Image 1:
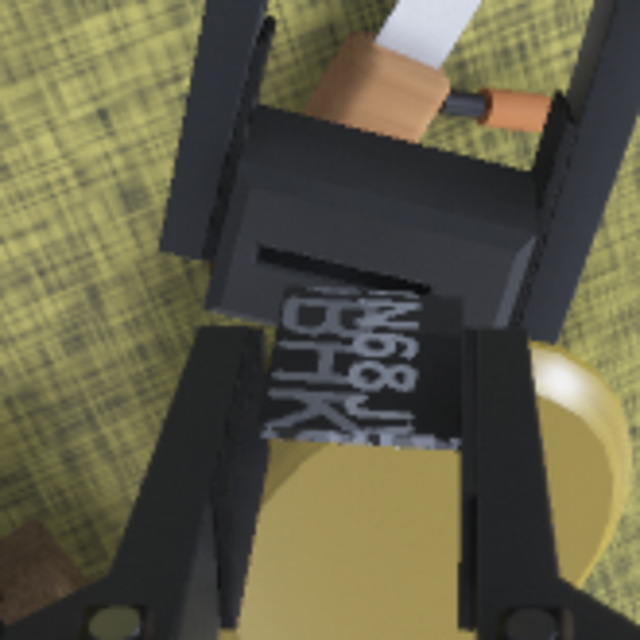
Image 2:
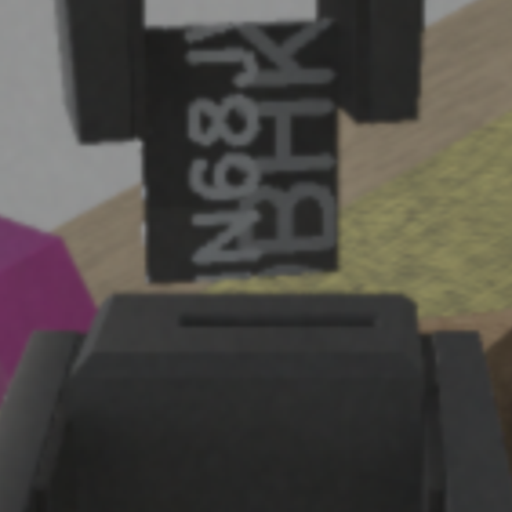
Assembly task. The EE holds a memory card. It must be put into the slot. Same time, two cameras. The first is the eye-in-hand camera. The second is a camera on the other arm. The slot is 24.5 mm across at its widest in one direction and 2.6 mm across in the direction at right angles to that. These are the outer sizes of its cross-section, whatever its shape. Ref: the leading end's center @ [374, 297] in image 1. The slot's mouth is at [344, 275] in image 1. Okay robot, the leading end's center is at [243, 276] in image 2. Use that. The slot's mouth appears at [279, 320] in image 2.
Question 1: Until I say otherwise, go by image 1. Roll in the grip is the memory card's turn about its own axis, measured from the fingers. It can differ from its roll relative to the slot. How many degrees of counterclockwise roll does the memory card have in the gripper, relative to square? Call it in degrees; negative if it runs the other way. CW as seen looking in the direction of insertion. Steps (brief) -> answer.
Across its leading end, its midline runs from [285, 290] to [462, 303]
Square in the fingers, that would run from [285, 296] to [463, 297]
So it's rolled about 4° clockwise
Answer: -4
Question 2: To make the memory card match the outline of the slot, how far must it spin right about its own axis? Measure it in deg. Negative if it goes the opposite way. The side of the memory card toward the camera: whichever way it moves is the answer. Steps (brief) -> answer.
Across its leading end, its midline runs from [285, 290] to [462, 303]
Matched to the slot, that would run from [287, 276] to [459, 317]
So it's rolled about 11° left
Answer: +11
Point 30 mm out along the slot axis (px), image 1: [326, 399]
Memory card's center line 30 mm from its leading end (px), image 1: [359, 428]
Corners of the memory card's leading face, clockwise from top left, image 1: [285, 284], [463, 296], [462, 309], [285, 297]
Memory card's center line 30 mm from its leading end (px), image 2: [238, 40]
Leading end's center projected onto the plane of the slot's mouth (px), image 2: [244, 325]
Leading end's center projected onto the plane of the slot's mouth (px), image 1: [376, 272]
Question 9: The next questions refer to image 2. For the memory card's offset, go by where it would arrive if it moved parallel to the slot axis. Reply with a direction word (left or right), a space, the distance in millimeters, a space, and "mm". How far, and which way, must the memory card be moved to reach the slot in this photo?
right 4.4 mm
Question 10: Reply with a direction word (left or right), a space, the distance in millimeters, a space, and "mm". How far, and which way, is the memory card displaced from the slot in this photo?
left 4.4 mm
